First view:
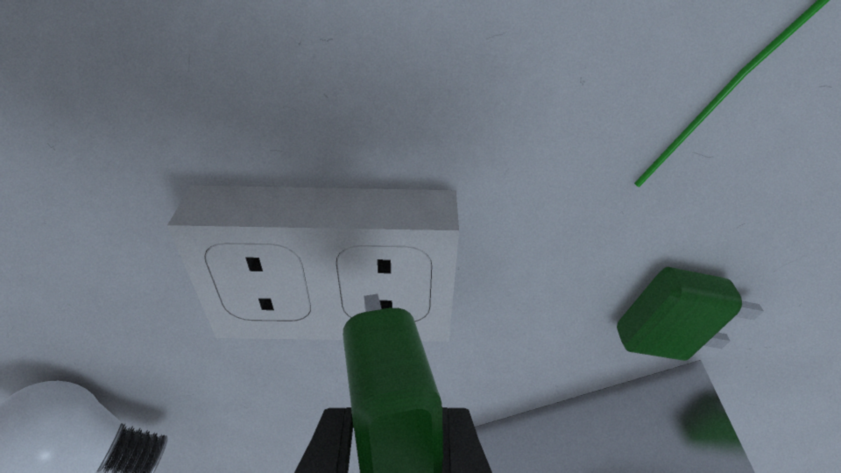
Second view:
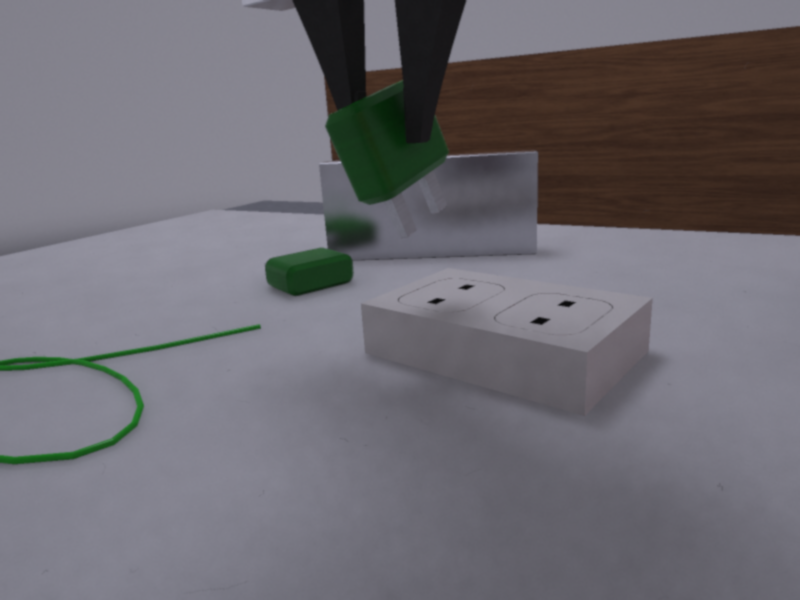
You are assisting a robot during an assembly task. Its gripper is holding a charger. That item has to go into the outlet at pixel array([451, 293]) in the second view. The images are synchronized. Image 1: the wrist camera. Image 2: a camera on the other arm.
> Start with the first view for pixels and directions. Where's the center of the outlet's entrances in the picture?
(385, 287)
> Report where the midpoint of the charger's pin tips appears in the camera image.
(374, 333)
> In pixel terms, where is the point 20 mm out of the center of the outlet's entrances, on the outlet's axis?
(381, 331)
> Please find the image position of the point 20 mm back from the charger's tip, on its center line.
(384, 380)
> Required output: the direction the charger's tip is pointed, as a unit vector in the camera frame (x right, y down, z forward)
[-0.22, -0.44, 0.87]
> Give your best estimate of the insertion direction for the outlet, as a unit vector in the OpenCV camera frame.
[0.00, -0.67, 0.74]
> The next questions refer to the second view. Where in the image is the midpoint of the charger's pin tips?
(424, 222)
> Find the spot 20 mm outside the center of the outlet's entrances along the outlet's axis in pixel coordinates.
(450, 247)
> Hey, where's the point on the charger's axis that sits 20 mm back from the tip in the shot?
(404, 173)
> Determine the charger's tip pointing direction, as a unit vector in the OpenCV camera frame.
[0.38, 0.86, 0.35]
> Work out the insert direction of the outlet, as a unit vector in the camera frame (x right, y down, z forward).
[0.06, 0.95, 0.31]
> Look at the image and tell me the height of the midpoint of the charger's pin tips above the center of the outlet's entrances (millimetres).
33.6 mm
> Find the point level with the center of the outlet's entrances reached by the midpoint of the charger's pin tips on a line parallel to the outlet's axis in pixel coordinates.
(428, 305)
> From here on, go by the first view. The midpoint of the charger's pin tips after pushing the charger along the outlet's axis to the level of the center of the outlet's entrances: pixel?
(381, 254)
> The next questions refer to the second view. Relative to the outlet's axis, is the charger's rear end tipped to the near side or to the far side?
near side
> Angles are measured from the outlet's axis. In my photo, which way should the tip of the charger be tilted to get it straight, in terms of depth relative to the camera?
Toward the camera
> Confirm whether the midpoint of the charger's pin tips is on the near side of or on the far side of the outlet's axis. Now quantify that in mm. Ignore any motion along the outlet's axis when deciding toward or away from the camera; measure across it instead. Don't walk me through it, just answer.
near side, 14.1 mm
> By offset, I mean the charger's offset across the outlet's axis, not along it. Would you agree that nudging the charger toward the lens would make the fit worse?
Yes
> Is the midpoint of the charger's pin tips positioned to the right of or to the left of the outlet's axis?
left
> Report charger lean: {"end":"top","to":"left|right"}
{"end":"top","to":"left"}
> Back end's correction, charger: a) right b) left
a
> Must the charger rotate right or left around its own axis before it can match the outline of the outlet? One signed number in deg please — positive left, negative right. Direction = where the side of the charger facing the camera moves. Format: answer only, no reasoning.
1
